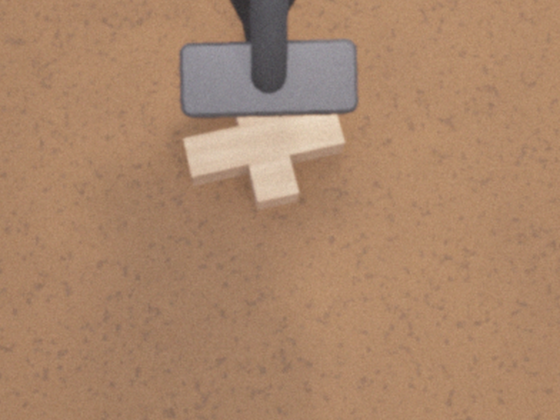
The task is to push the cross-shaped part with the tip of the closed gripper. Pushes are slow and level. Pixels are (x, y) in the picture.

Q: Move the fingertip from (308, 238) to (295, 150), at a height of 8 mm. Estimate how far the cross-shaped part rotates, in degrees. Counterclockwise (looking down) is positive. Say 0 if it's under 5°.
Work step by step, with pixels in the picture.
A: In the picture, it goes mostly up.
The center of mass is at (263, 145).
The push's line passes right of the center of mass.
Pushing up, right of the center of mass, turns it counterclockwise.
Answer: 20
